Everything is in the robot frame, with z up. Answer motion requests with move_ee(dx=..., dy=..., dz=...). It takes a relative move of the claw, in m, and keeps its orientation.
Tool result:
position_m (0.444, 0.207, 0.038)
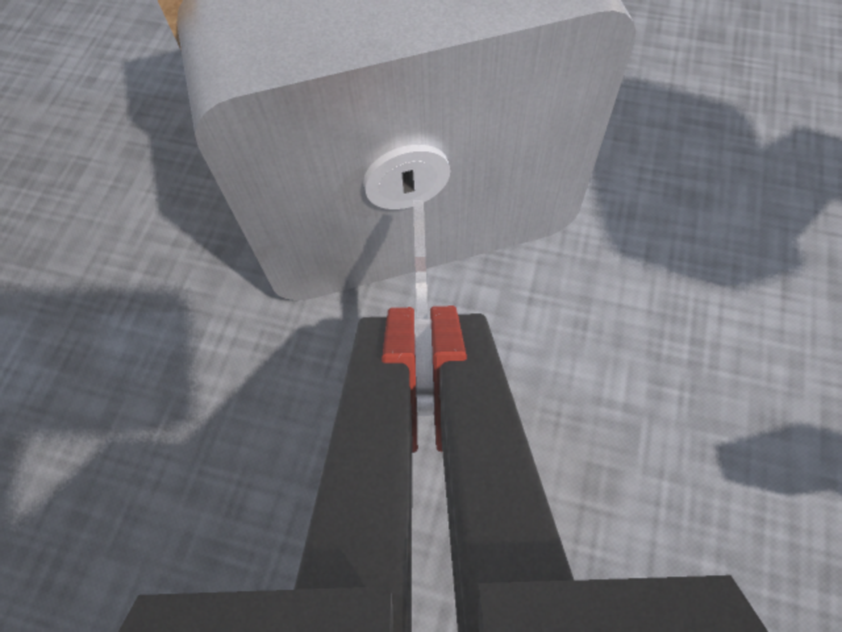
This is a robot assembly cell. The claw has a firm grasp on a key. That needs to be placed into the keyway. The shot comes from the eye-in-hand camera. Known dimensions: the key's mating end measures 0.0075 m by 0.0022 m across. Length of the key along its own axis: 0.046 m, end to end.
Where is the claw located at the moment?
(0.444, 0.207, 0.038)
